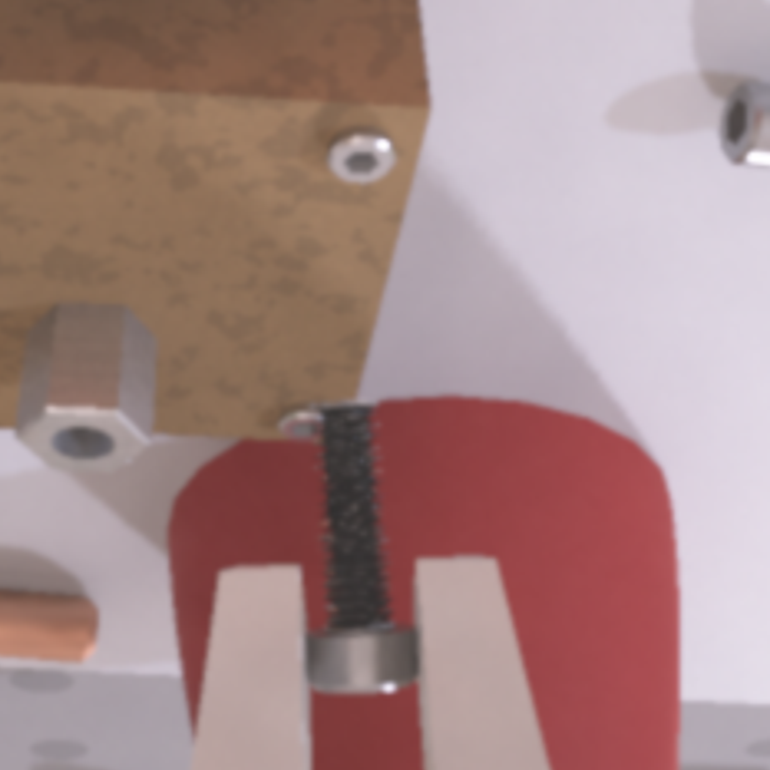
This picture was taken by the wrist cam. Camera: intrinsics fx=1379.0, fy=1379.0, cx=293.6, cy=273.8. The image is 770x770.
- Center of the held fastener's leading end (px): (343, 401)
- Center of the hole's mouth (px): (83, 443)
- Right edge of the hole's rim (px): (115, 444)
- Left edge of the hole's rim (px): (50, 442)
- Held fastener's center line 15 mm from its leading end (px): (356, 584)
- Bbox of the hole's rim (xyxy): [50, 426, 115, 459]
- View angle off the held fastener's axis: 87 degrees
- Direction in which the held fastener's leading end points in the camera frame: [-0.07, -0.99, 0.14]
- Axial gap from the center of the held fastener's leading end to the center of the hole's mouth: 9.4 mm
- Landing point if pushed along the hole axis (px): (339, 311)
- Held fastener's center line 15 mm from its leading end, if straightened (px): (351, 566)
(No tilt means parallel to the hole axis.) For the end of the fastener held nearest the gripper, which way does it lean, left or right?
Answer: right
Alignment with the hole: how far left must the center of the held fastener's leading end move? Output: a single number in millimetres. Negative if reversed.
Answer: 23.6
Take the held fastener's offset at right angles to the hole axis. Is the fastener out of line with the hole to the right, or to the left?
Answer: right
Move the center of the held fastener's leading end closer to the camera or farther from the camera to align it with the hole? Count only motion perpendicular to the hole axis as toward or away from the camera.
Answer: Farther
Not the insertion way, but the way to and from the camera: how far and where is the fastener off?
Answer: 23.4 mm too close to the camera
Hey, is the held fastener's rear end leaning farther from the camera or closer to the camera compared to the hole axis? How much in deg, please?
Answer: 29 degrees farther
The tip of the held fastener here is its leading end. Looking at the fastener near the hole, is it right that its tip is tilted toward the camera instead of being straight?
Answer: Yes
